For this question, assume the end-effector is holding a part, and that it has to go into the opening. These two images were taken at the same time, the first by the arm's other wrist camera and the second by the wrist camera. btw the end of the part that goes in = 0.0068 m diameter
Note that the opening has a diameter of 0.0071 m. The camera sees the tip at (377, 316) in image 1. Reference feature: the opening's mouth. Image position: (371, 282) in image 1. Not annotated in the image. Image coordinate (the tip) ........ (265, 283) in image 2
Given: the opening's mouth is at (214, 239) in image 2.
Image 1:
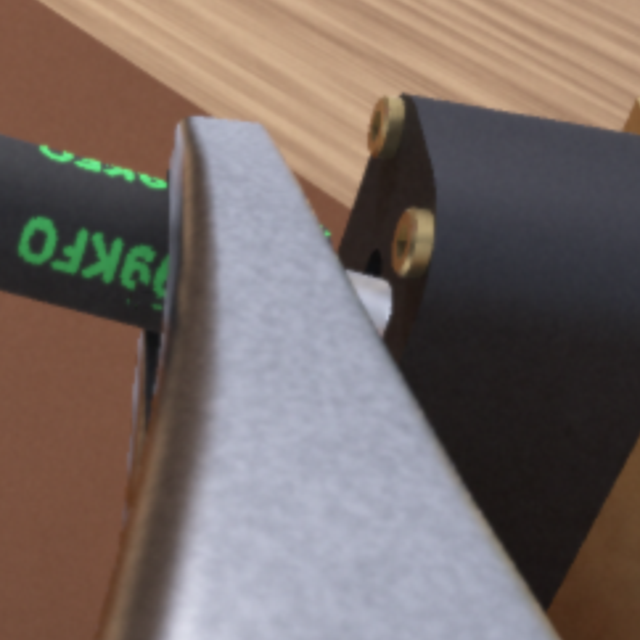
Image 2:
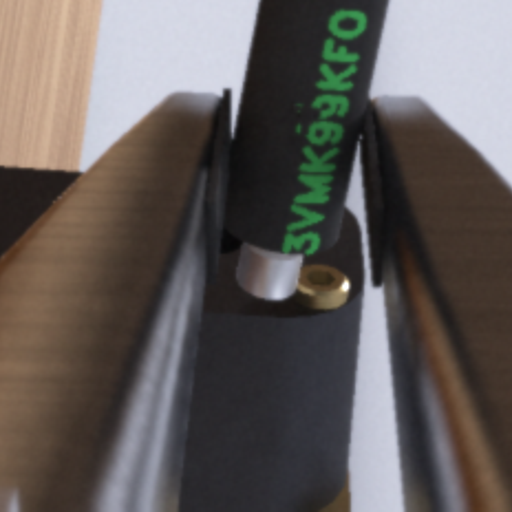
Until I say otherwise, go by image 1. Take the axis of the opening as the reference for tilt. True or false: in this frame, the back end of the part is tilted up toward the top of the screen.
True
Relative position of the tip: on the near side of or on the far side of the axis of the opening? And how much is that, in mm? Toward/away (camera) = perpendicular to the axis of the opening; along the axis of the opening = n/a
near side, 15.4 mm
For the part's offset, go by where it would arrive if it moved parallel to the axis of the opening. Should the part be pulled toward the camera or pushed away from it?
pushed
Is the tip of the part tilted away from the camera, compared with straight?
Yes
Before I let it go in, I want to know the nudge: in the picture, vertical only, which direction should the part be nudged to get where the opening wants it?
Up
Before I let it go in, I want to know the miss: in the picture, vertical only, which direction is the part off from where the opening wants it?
Down
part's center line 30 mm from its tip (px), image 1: (69, 231)
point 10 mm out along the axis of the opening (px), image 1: (277, 267)
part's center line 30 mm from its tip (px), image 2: (318, 29)
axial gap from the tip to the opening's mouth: 3.0 mm
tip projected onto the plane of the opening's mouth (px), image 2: (264, 307)
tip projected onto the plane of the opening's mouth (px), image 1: (408, 321)
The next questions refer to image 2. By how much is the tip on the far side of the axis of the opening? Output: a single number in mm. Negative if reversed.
-14.4
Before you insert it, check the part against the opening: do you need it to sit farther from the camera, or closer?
Farther
